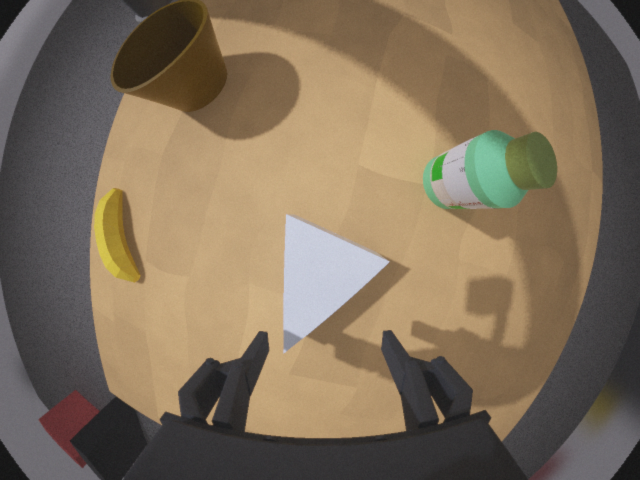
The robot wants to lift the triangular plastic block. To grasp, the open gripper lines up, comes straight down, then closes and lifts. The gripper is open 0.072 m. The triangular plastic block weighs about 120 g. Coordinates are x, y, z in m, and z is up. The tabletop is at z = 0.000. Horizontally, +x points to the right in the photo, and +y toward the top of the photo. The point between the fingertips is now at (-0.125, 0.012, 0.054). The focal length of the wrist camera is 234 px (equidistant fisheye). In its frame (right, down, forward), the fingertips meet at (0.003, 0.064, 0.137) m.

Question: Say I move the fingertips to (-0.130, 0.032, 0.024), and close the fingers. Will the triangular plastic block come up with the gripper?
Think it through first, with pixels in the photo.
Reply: Open fingertips: (268, 296) and (367, 296)
Their height above the table: 0.024 m
Way in: clear.
The fingers overlap it by 0.016 m from their tips.
Width at the pads: 0.045 m
Once gripped, the pads press on it about 20° from head-on.
Weight: about 120 g
Center of mass: (319, 273), 0.017 m horizontally from the middle of where it's gripped
The pads can hold that.
Answer: Yes.

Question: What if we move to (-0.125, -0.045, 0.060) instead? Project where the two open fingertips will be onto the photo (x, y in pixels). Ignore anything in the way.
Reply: (274, 408) and (374, 407)

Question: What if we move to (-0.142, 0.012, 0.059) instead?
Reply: (240, 342) and (356, 345)

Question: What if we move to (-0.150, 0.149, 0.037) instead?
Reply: (235, 132) and (342, 125)

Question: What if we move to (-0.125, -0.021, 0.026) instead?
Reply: (279, 359) and (370, 359)

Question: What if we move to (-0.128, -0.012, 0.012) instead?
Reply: (277, 340) and (364, 340)

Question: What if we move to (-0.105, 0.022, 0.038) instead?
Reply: (300, 319) and (404, 315)
